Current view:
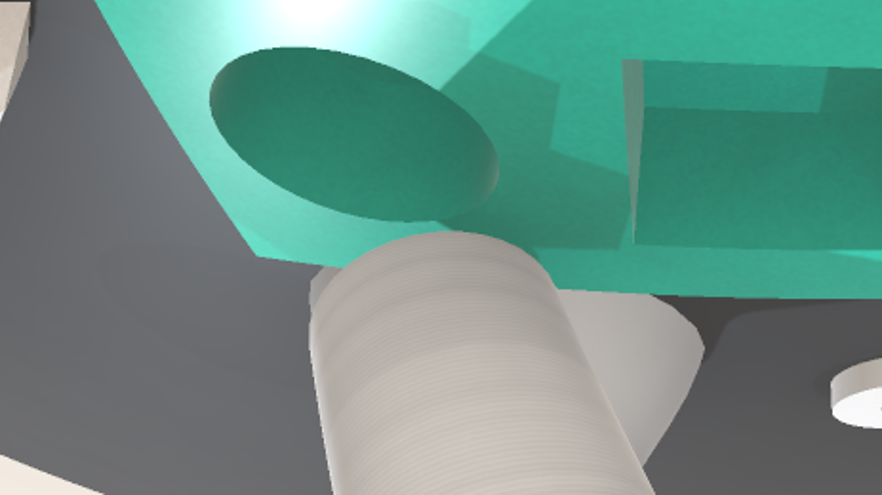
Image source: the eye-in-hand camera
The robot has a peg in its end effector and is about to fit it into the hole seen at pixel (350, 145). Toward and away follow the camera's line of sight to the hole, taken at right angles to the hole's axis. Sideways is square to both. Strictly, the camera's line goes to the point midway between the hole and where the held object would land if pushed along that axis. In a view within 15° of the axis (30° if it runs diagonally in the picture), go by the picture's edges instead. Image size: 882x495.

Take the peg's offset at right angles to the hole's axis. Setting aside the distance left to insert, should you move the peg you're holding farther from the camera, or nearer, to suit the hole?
Nearer

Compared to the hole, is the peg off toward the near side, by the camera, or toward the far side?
Toward the far side, 19 mm.

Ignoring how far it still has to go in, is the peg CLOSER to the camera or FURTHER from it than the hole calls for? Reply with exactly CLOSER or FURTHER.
FURTHER

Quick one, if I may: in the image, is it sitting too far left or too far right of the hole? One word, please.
right

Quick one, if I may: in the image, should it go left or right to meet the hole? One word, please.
left

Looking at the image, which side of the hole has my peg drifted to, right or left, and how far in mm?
Right, 13 mm

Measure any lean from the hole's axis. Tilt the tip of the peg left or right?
Right

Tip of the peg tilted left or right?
Left

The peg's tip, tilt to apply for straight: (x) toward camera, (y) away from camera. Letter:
x

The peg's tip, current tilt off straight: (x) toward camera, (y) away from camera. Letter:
y
